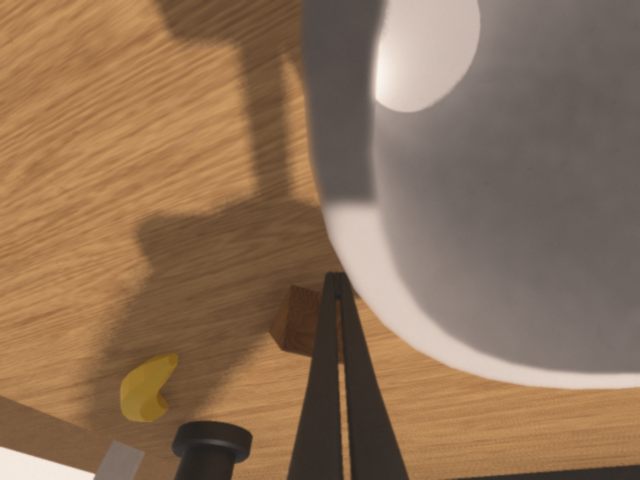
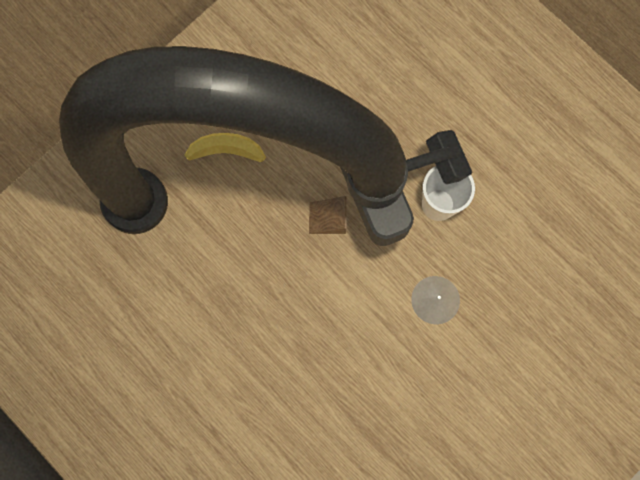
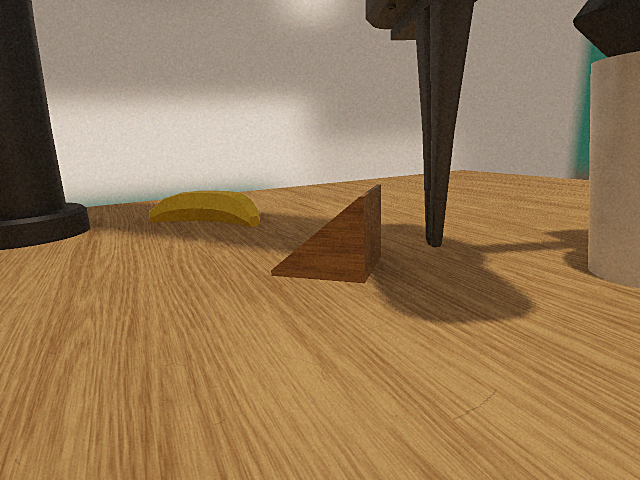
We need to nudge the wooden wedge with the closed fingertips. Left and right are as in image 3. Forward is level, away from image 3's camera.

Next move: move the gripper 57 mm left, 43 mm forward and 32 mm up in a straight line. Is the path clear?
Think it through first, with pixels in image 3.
Path of the gripper's tip: (433, 244) to (320, 178)
Height above the table: 13 mm to 45 mm
After 30 mm, a finger hits the wooden wedge at (379, 186).
Answer: No.
